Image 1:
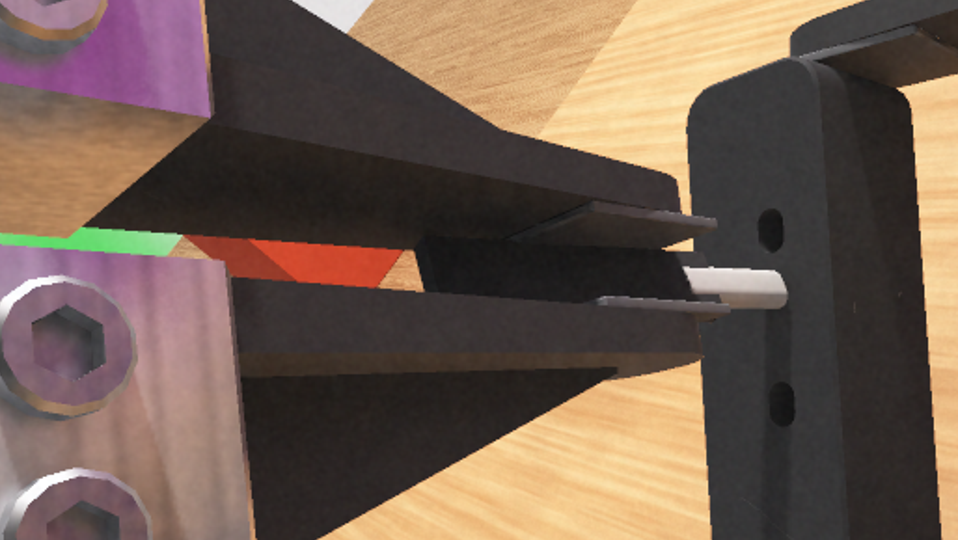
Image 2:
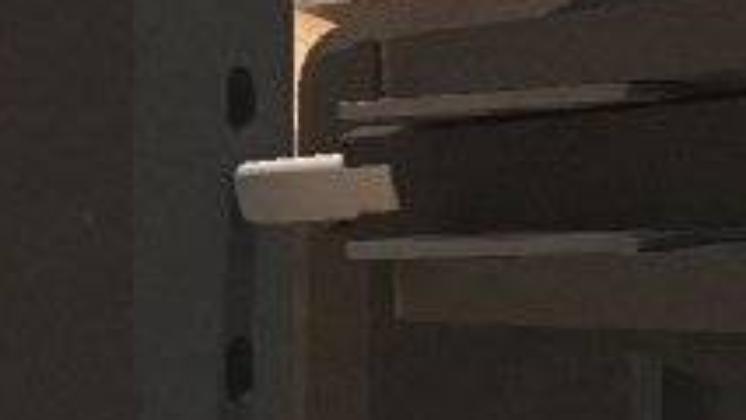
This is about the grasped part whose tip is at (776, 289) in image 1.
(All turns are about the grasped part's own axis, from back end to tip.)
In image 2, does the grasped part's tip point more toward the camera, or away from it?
away

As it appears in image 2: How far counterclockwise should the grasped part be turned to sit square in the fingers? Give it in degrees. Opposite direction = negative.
-17

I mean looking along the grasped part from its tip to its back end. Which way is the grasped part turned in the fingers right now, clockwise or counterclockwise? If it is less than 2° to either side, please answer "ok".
clockwise

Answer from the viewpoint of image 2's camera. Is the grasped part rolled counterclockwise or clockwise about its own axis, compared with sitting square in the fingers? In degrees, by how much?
counterclockwise, 17°
